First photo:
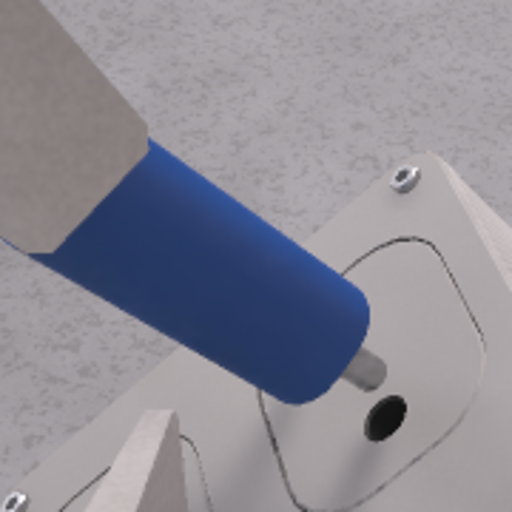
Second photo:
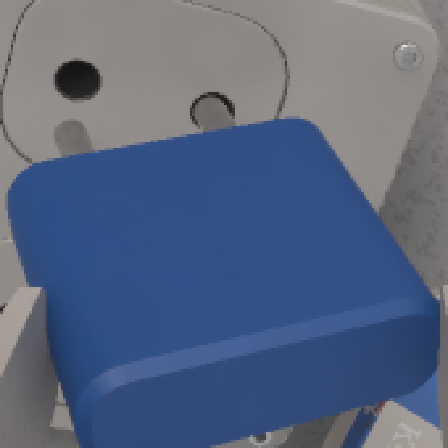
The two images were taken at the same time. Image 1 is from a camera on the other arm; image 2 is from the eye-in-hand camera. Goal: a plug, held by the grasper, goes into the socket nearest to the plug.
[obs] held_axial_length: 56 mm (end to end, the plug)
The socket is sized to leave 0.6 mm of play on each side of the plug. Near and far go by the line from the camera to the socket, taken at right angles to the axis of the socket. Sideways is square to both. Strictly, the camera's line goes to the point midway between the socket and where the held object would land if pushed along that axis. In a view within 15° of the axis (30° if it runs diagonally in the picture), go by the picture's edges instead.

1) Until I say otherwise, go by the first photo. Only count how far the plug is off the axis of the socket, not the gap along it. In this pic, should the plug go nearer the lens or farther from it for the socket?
Nearer

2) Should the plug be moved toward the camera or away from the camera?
toward the camera

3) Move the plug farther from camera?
No

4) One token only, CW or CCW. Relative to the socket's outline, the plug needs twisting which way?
CW

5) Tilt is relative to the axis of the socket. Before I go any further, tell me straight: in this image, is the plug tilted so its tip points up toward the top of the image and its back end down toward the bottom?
Yes

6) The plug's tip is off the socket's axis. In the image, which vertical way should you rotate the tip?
Down

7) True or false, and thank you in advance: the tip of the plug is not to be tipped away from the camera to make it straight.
True

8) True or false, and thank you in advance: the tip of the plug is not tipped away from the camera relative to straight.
False
